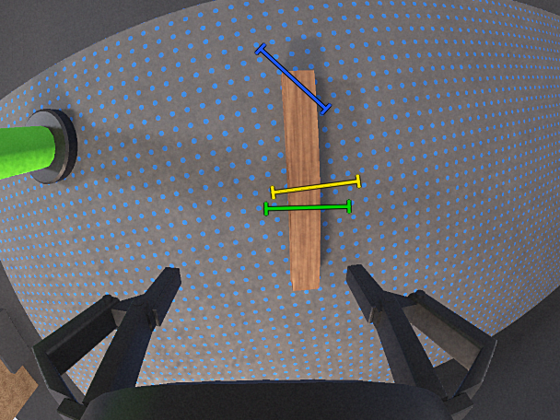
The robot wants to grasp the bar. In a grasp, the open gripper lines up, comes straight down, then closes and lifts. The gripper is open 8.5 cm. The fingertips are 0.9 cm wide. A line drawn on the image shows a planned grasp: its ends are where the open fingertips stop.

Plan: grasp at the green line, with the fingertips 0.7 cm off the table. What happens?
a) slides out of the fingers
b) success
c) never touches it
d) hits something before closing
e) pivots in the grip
b
